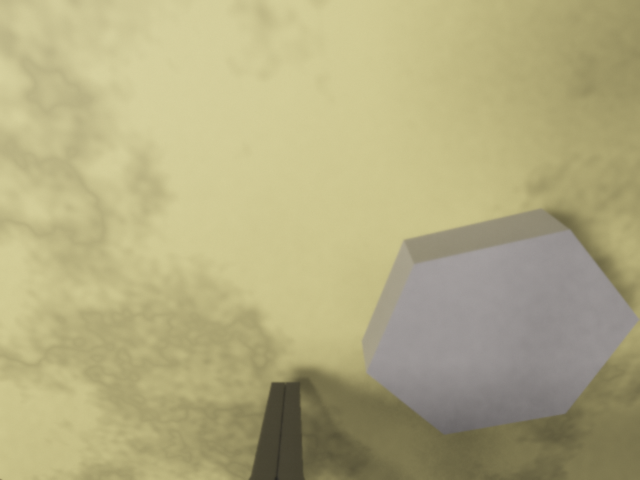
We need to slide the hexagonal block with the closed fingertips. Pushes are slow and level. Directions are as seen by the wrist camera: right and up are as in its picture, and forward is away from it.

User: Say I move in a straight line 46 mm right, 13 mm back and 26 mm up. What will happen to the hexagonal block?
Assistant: It slides, and turns clockwise by about 15° (seen from above).

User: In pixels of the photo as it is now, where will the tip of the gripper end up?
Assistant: [446, 320]

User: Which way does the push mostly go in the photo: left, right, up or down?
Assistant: right

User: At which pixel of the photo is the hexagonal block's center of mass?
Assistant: [488, 331]
